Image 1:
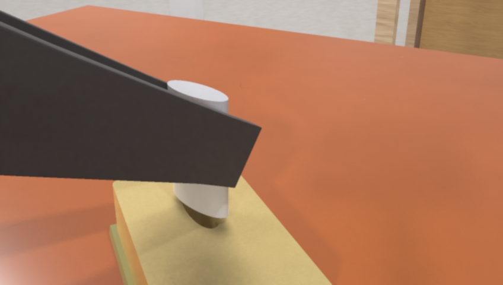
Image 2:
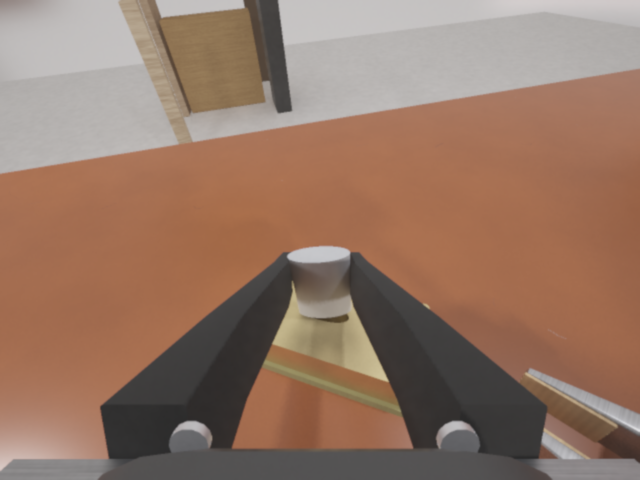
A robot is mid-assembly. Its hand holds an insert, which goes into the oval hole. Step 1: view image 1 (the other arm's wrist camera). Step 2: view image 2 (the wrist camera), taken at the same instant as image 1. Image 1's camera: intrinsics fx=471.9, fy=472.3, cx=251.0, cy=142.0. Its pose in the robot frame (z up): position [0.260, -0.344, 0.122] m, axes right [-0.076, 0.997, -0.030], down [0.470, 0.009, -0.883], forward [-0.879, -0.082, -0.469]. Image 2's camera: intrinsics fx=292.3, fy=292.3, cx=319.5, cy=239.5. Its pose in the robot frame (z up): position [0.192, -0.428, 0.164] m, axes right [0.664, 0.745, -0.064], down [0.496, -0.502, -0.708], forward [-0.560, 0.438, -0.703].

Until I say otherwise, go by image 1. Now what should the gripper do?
Swing the insert's tail end 3 degrees nearer to the camera, pivoting on its leading end. Turn it 20 degrees clockwise, as seen from its tail end. Shift the insert 0.12 cm further from the camera. Then slide it straight in.
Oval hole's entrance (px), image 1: [199, 205]
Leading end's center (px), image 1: [200, 201]
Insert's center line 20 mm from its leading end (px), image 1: [198, 149]
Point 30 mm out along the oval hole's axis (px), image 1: [198, 129]
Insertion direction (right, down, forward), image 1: [-0.04, 0.90, 0.44]
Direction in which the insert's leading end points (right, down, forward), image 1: [-0.02, 0.92, 0.40]
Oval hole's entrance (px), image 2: [323, 311]
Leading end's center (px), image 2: [325, 309]
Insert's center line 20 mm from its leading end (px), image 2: [322, 285]
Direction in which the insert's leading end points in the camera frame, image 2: [0.08, 0.76, 0.64]
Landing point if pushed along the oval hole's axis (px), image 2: [325, 312]
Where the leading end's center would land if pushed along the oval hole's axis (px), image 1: [200, 207]

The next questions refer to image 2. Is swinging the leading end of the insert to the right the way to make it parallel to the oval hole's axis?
No

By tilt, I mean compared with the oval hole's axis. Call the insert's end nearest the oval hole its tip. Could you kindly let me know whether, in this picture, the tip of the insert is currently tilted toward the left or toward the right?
The tip is tilted toward the right.
